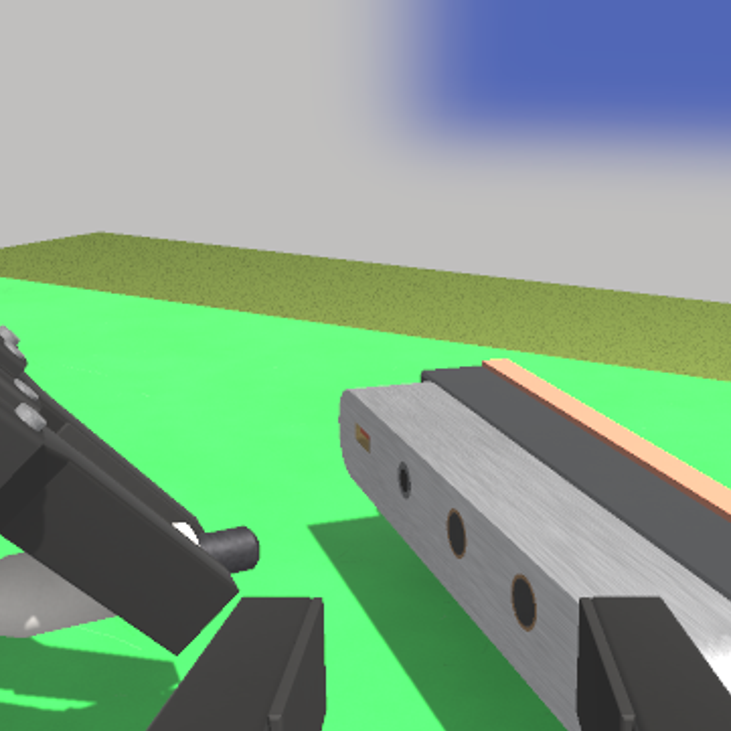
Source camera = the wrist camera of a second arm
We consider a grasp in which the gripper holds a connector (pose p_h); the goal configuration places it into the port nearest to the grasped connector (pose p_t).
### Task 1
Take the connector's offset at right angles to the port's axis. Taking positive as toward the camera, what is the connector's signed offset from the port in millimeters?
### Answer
-2.6 mm
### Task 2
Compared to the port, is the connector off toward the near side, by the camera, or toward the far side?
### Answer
Toward the far side, 2.6 mm.
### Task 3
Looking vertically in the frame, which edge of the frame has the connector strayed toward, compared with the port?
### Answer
The top edge
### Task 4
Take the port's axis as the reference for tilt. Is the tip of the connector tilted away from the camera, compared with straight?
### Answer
Yes
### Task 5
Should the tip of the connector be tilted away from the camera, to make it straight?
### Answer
No
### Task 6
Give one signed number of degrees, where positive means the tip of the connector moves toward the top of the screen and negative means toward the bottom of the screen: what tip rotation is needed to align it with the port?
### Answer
-4
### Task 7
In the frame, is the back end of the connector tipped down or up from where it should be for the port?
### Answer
down
